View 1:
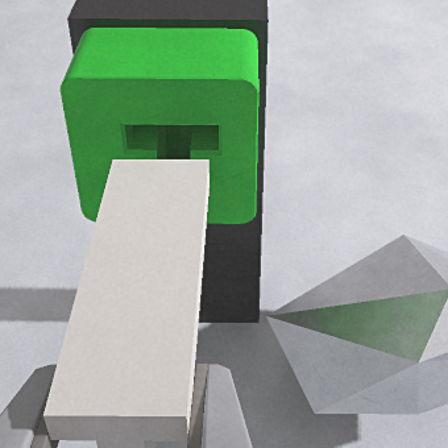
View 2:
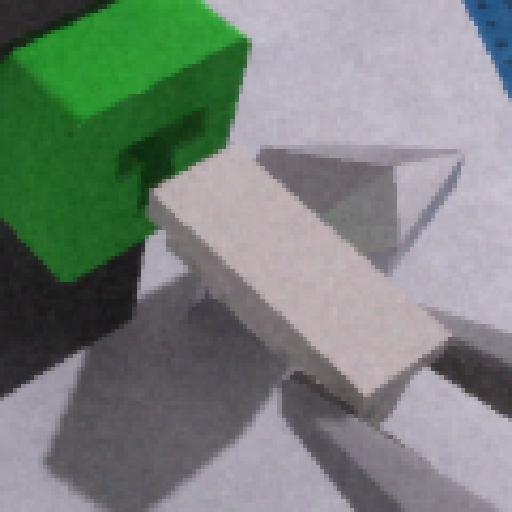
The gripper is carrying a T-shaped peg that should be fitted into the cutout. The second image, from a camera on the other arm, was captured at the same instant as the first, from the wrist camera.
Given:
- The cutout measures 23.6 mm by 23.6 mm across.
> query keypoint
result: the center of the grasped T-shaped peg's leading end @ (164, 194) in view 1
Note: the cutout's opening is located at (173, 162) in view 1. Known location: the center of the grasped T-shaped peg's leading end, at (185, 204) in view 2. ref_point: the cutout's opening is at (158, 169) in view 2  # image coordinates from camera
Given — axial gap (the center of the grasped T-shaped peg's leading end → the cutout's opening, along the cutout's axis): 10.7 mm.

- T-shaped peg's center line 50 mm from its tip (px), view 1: (131, 392)
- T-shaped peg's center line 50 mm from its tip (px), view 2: (352, 361)
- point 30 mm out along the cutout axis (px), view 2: (252, 256)
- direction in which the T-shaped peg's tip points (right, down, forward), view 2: [-0.59, -0.68, 0.43]
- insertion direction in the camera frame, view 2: [-0.60, -0.68, 0.42]
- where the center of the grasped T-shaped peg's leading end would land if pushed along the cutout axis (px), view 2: (153, 174)
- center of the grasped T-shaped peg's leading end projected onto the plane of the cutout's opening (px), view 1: (168, 164)
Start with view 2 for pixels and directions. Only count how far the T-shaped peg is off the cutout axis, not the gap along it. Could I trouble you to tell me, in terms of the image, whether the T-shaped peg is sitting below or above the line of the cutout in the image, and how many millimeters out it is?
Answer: Below, 1 mm
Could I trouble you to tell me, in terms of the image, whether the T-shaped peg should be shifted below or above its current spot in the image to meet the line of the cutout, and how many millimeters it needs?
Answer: Above, 1 mm
